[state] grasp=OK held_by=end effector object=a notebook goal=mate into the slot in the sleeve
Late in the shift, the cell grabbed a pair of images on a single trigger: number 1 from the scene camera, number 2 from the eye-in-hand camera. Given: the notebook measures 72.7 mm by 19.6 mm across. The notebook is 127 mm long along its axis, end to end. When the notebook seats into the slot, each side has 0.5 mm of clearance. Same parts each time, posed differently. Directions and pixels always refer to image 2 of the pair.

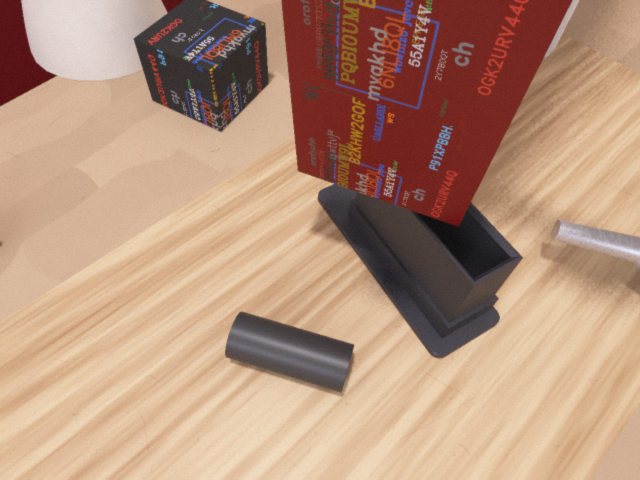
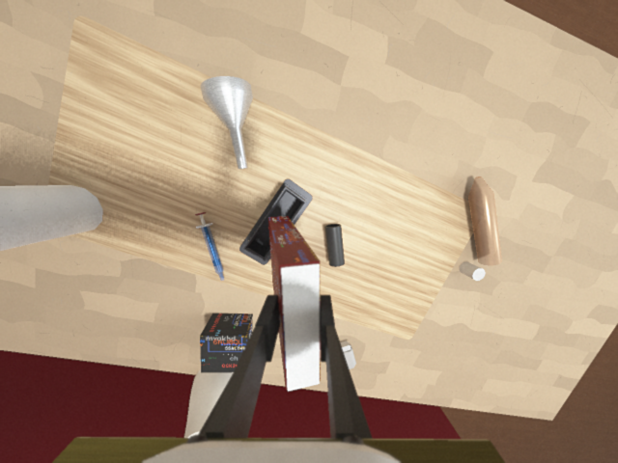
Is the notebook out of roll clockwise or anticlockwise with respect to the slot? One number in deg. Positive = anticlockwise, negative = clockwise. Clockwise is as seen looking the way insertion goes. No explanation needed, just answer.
37
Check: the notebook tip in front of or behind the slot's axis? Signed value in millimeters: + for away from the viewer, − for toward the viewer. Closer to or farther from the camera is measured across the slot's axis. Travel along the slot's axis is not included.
23.6
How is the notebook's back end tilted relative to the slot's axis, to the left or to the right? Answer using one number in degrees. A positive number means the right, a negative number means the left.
7
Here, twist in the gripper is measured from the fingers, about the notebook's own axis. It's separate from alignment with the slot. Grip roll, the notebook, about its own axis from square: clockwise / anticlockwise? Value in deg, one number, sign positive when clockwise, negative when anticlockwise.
0
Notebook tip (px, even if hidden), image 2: (279, 250)
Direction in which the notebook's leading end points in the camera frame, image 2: [-0.23, -0.25, 0.94]

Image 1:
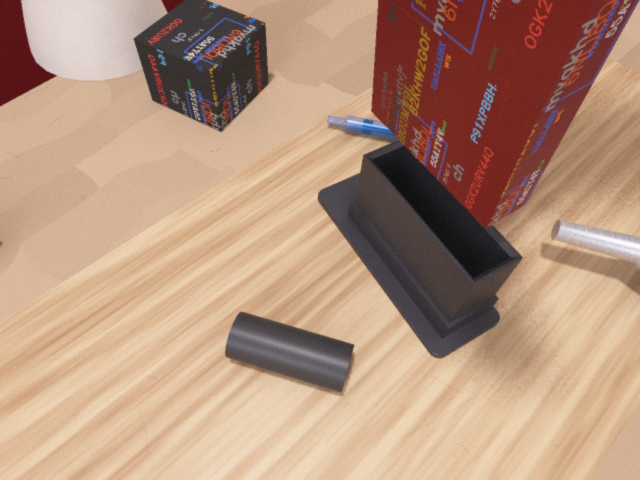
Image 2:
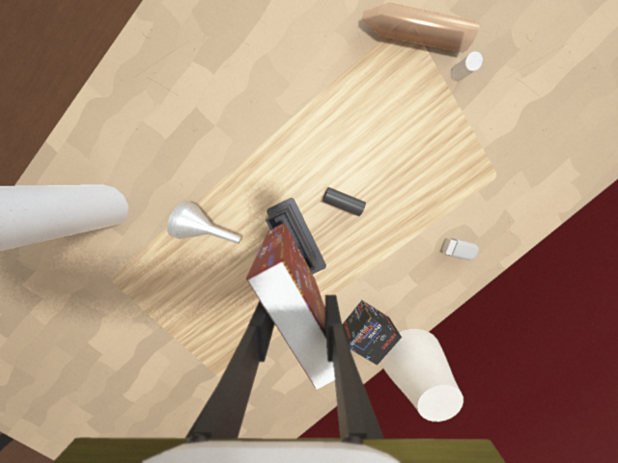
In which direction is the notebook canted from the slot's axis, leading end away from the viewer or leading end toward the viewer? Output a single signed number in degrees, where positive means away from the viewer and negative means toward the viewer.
3
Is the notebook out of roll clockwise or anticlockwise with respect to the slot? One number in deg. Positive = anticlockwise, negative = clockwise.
1
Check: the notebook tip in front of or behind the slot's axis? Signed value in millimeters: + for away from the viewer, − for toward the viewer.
4.9
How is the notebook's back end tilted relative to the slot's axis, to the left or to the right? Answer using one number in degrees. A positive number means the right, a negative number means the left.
5
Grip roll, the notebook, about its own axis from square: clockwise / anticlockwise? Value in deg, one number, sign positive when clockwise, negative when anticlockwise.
-26
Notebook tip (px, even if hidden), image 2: (292, 256)
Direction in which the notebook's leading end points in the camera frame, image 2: [-0.12, -0.19, 0.98]

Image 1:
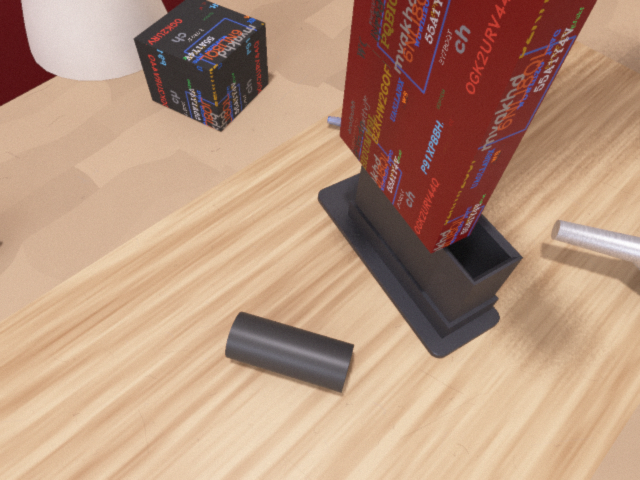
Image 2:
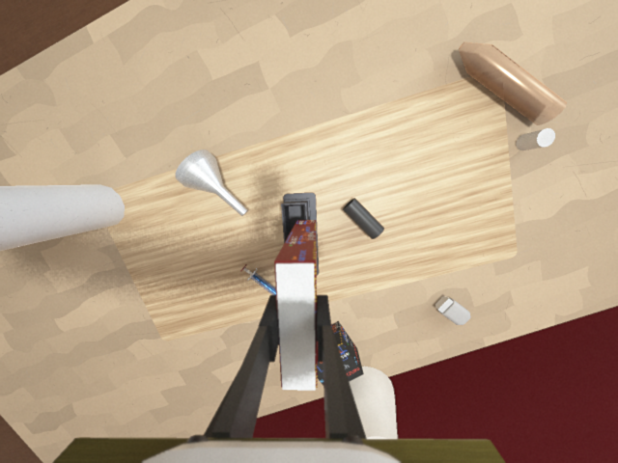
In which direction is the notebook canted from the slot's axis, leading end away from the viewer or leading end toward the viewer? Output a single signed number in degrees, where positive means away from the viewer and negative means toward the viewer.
0
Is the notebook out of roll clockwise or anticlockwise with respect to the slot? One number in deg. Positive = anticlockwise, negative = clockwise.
-2
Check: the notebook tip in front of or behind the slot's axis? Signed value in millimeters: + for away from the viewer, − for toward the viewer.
9.9
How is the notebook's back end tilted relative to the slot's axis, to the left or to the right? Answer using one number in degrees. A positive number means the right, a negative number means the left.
0
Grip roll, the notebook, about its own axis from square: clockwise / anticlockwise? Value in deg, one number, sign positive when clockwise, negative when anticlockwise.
0
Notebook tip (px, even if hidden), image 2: (307, 253)
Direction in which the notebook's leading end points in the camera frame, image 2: [0.03, -0.22, 0.98]
